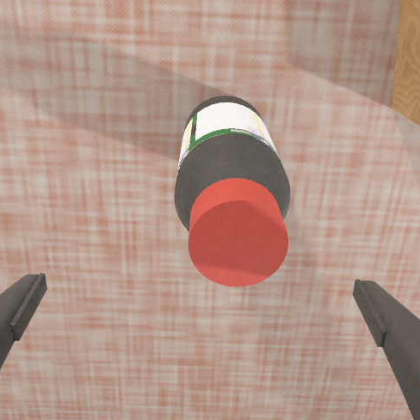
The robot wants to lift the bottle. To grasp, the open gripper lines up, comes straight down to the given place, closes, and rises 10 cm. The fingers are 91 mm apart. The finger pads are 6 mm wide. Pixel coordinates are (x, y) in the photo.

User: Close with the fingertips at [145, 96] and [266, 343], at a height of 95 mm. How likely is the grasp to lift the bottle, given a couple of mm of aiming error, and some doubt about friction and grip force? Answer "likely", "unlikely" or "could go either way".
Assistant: could go either way
